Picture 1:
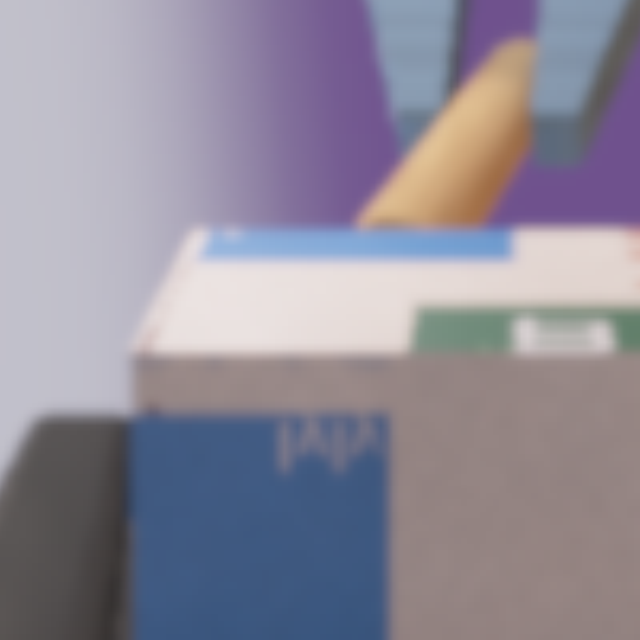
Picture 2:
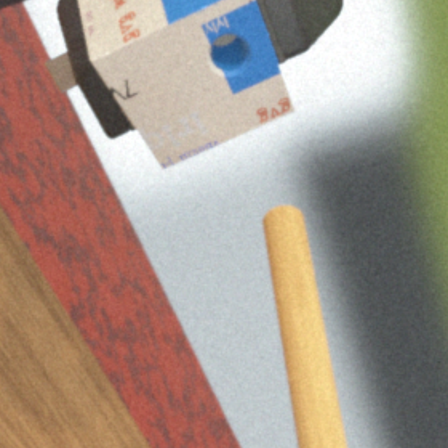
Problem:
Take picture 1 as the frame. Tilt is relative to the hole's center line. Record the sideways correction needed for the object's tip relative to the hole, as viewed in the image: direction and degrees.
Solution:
Right, 6°
